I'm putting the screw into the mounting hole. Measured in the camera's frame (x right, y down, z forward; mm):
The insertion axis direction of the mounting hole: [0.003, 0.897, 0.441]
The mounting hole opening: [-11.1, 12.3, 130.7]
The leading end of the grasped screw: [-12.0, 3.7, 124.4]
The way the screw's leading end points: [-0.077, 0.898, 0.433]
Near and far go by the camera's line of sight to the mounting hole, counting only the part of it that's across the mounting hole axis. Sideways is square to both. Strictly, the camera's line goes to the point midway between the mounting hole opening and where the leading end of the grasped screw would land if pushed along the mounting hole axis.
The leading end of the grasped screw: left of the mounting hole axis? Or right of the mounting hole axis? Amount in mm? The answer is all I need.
left, 1.1 mm
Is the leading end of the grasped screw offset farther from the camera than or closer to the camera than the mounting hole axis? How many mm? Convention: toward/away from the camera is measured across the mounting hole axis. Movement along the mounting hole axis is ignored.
closer, 1.7 mm
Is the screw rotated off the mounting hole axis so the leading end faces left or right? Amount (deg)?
left, 5°
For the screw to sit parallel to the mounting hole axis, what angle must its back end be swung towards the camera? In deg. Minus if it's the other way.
0
